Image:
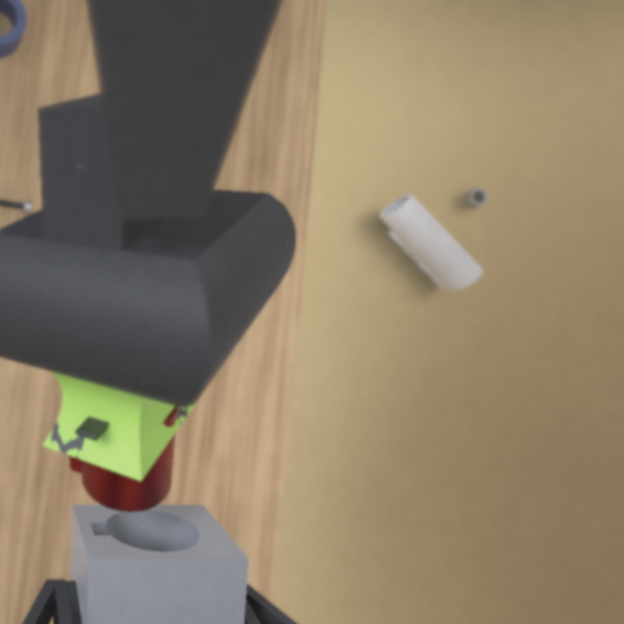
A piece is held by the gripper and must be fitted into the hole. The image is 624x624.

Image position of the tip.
(125, 482)

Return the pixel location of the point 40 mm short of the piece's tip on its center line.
(134, 248)

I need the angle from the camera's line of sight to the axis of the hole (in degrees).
65°

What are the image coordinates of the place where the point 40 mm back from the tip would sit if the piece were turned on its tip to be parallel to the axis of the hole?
(134, 235)

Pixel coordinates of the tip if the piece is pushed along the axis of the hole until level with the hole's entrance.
(123, 531)

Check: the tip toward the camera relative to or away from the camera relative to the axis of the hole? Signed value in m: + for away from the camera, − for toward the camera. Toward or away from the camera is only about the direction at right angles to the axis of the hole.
-0.0022

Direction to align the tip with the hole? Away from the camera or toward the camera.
away

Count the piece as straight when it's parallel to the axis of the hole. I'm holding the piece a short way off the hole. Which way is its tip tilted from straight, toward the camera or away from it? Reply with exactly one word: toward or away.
away

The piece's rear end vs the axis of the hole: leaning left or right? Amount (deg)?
right, 1°

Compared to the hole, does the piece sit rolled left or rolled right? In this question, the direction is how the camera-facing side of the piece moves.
left

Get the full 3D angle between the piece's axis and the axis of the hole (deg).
20°
